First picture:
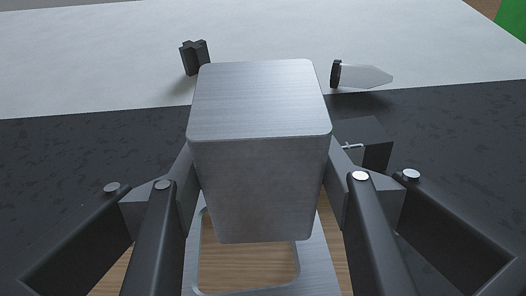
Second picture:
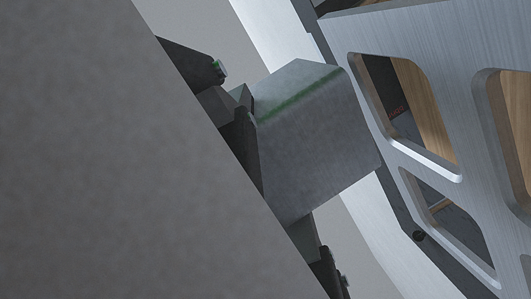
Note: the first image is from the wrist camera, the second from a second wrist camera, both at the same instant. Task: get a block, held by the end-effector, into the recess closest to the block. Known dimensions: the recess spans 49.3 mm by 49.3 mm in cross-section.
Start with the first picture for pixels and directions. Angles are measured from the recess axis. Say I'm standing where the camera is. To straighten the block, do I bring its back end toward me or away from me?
Away
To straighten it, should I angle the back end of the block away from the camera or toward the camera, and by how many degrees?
Away from the camera, 6 degrees
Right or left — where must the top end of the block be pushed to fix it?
It must be pushed to the left.
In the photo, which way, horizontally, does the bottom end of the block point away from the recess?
Left
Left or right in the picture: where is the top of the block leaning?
Right
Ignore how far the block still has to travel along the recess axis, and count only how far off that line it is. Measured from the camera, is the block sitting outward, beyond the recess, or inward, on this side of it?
Outward
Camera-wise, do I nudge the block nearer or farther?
nearer
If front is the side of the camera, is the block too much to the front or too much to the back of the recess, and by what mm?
Too much to the back, 8 mm.
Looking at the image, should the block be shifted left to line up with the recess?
Yes
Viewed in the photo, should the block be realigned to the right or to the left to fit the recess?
Left
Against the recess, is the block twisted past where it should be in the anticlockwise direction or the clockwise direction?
clockwise
